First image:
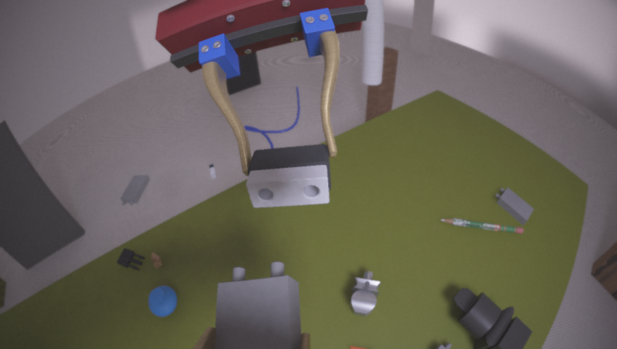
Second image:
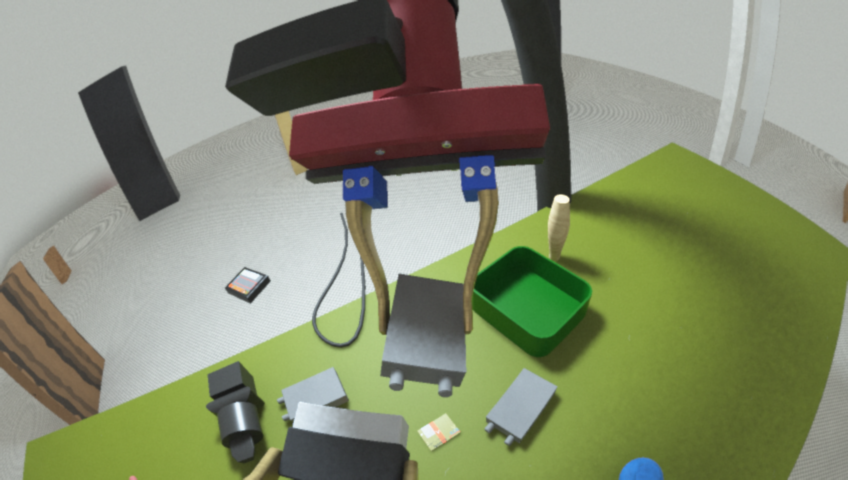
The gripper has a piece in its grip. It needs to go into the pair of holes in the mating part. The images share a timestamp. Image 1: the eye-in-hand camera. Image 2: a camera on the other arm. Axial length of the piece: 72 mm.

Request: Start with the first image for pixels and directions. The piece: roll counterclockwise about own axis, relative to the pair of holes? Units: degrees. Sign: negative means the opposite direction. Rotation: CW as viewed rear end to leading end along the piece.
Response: 13.5
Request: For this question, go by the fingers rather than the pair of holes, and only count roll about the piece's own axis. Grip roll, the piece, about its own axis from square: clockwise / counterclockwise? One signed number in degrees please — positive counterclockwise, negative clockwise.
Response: 17.1
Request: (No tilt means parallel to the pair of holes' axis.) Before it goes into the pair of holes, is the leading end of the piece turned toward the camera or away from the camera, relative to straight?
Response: toward
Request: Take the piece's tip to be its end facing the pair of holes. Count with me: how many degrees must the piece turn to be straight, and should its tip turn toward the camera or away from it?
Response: 12.1 degrees, away from the camera.
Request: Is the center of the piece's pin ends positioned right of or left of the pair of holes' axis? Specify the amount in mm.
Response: left, 10 mm
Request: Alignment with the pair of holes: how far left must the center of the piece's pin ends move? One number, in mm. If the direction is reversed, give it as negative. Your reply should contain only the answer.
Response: -10
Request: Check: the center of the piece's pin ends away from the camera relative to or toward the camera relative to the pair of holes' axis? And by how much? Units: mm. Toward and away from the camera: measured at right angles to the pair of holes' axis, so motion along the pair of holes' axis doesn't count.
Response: away, 33 mm
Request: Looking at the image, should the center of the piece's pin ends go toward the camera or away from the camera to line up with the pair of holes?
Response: toward
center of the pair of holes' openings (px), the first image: (288, 193)
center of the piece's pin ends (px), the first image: (257, 266)
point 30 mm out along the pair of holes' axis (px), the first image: (282, 244)
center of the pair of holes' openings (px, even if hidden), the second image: (354, 415)
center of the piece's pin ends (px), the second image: (420, 391)
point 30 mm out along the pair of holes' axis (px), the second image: (367, 342)
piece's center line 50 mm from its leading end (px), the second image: (427, 312)
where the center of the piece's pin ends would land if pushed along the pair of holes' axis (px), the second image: (416, 436)
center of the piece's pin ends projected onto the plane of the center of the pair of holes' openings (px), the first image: (262, 235)
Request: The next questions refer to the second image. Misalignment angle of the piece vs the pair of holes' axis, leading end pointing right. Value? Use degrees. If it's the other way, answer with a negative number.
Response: -0.2
